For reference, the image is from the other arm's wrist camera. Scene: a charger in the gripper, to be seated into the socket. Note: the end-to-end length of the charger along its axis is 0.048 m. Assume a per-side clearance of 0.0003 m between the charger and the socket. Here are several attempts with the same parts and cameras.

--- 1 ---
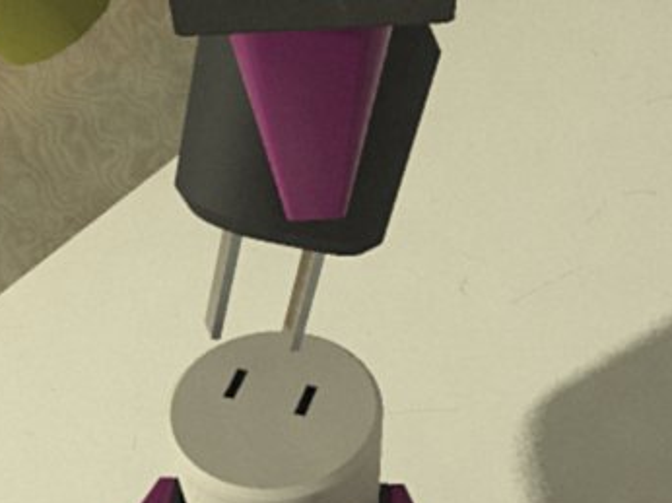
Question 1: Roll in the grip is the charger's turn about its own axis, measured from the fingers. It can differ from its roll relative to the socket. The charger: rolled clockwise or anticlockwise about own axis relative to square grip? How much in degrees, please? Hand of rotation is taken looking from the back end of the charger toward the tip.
anticlockwise, 5.1°
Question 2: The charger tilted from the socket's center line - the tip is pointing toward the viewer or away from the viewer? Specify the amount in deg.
toward, 22.0°
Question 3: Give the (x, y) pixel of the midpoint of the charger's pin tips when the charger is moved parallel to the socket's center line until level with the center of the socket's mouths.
x=259, y=388

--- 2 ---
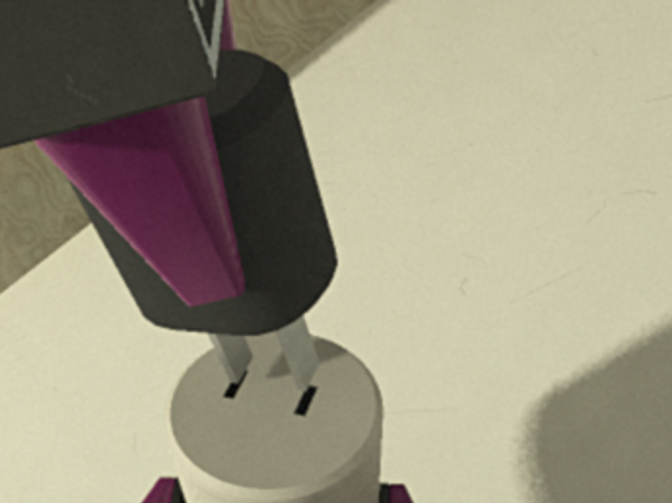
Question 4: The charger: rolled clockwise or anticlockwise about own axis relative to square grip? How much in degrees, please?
clockwise, 23.6°
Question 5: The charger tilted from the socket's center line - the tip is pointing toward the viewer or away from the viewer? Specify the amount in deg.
toward, 5.4°
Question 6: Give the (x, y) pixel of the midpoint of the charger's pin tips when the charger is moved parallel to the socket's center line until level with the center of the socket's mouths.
x=276, y=386
